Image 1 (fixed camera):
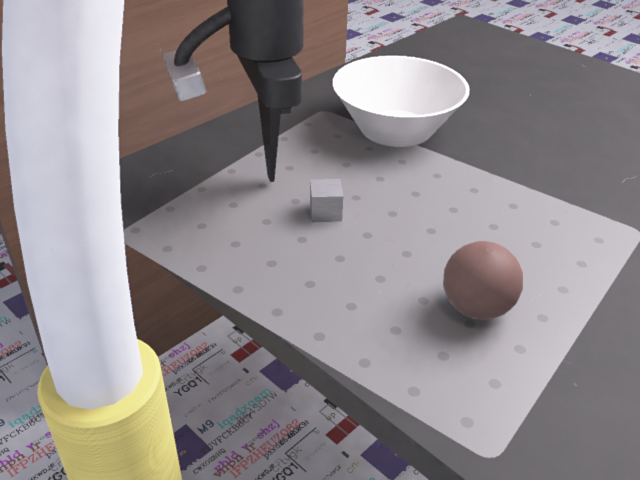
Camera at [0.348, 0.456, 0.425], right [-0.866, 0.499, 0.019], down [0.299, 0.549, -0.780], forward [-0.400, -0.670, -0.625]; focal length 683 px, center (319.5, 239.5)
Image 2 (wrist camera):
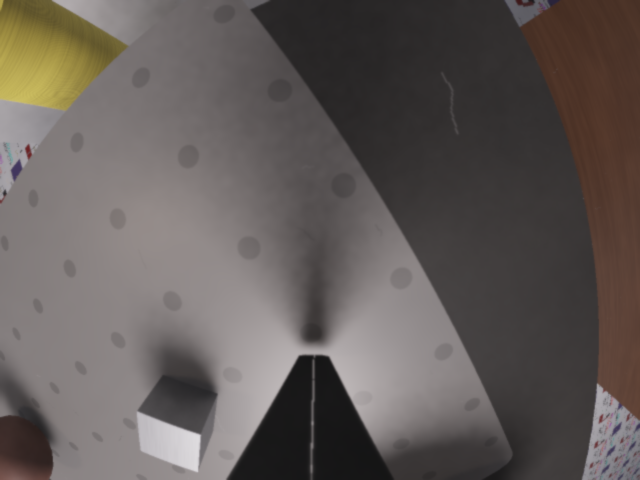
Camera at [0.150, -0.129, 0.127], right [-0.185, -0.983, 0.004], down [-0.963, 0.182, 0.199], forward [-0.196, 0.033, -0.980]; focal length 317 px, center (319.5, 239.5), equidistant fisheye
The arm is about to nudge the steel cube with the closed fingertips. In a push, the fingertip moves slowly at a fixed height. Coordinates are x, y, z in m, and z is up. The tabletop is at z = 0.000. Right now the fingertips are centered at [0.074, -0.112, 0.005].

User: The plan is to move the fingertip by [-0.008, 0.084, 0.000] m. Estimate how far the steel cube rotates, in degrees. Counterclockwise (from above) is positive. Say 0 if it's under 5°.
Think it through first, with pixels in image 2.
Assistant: The push goes from [314, 357] to [159, 384].
In image 2, it goes mostly left.
The center of mass is at [178, 423]. Projected to the push's height, it's at [185, 410].
The push's line passes above the center of mass.
Pushing left, above the center of mass, turns it counterclockwise.
Answer: 19
